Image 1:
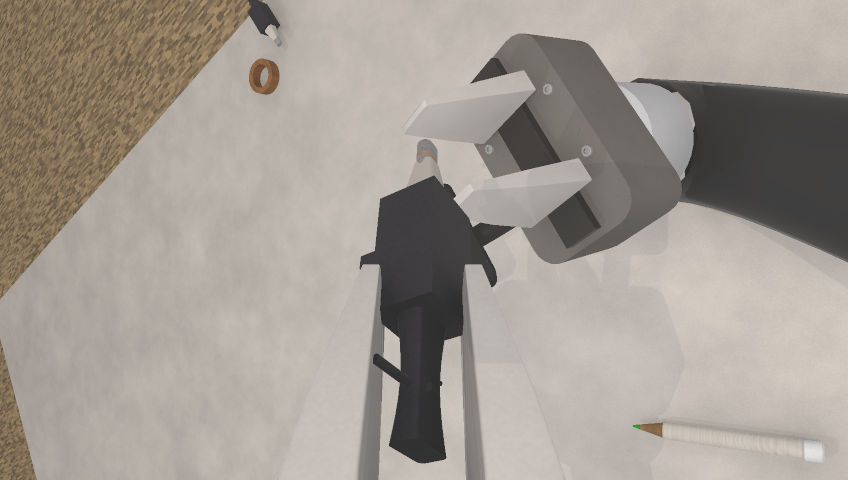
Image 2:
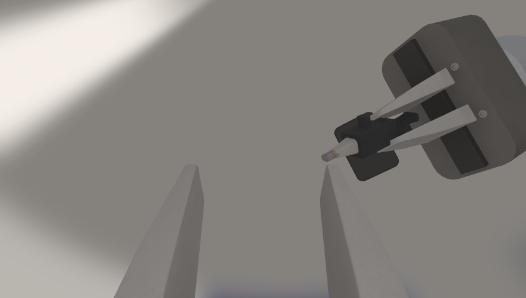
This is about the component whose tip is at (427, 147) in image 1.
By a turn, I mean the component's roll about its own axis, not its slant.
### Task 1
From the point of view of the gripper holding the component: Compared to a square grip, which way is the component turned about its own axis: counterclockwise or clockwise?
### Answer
Counterclockwise
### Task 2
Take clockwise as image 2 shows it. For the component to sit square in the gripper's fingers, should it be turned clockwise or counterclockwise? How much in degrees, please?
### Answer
32° counterclockwise
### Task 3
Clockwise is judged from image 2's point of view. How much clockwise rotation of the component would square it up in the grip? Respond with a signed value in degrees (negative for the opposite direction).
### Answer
-32
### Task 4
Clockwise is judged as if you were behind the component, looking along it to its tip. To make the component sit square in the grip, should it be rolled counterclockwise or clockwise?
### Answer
Clockwise
